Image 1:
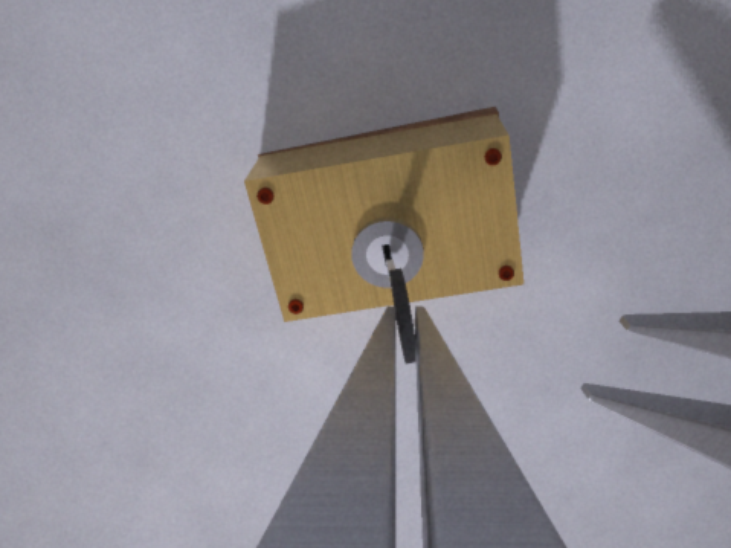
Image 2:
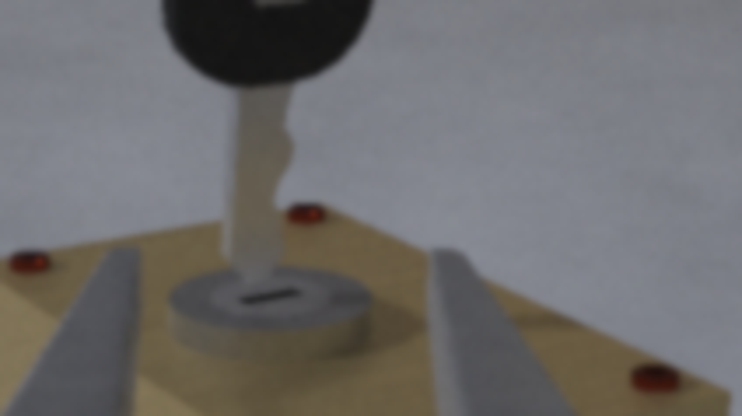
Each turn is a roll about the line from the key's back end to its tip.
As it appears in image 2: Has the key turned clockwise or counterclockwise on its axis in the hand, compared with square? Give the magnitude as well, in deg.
8° counterclockwise
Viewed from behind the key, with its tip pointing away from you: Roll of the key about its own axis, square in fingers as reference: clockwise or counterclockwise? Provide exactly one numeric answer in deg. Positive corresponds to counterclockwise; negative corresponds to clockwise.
8
